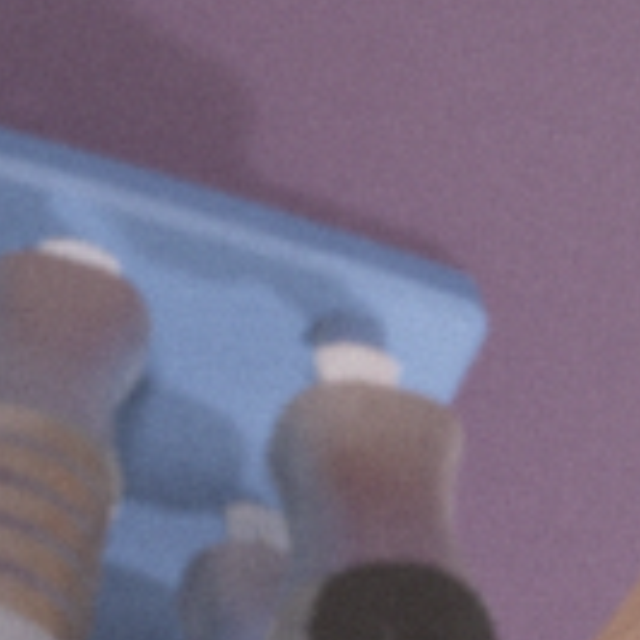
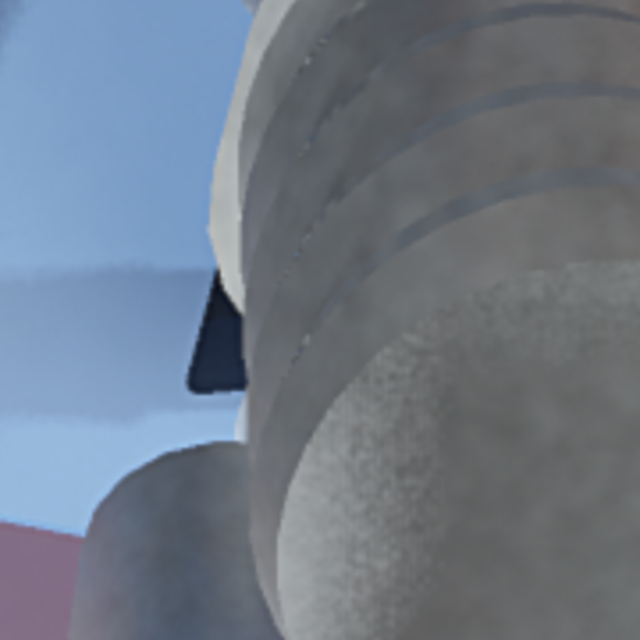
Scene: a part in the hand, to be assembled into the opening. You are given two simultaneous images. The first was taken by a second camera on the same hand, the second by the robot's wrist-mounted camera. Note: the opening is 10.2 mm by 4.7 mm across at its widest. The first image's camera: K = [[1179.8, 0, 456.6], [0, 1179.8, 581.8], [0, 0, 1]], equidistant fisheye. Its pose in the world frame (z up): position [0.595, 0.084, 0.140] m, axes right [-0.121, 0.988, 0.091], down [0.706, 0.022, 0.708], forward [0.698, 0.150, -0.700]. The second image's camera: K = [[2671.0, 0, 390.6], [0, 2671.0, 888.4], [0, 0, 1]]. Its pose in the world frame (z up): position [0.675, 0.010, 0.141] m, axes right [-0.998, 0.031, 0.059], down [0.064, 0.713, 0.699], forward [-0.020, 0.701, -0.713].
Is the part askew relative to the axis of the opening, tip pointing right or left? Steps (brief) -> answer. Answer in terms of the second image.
Tip at (288, 348)
20 mm back along its center line: (274, 577)
If it were straight, that would be at (300, 568)
The difference has a component of 27.1 px left
At about 19.85 px/mm, that's 27.1 / 19.85 = 1.4 mm
Its rear end leans asin(1.4 / 20) = 4° that way, so its tip points right
=> Right
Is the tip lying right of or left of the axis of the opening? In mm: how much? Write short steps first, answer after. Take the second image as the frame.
Tip at (288, 348), opening at (244, 324)
Gap along the axis ≈ 0.4 mm
Pushed straight in, it lands at (287, 344)
Its miss has a component of 42.8 px right
Scale that way ≈ 18.0 px/mm
Offset = 42.8 / 18.0 = 2.4 mm
=> Right, 2.4 mm
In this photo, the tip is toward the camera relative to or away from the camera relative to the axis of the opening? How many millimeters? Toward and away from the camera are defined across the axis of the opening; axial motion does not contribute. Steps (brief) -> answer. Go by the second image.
The second image: tip at (288, 348), opening at (244, 324)
The first image: tip at (354, 325), opening at (341, 338)
Let g be the gap along the axis, d the offset away from the second image's camera, and s the offset to the right in the second image
s ≈ 2.4 mm
In the second image it looks 1.3 mm out along the axis: 0.54 g + 0.84 d - 0.01 s = 1.3
In the first image it looks 1.6 mm across the axis (right is positive): 0.99 d + 0.11 s = 1.6
Solving: g = 0.4 mm, d = 1.3 mm
=> Away, 1.3 mm
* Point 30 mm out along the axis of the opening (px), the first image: (346, 492)
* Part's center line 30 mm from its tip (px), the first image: (366, 492)
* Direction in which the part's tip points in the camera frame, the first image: [-0.11, -0.76, 0.65]
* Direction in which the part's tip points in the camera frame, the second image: [0.01, -0.72, 0.69]
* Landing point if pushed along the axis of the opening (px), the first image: (354, 323)
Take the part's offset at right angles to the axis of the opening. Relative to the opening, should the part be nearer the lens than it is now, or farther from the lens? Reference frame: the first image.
Farther
